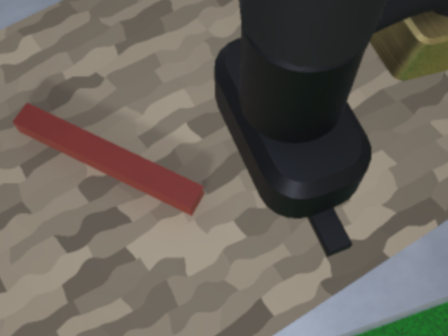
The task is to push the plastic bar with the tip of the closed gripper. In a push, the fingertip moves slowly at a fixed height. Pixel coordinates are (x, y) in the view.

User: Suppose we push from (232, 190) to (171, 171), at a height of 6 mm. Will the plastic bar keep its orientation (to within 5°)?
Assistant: Yes.
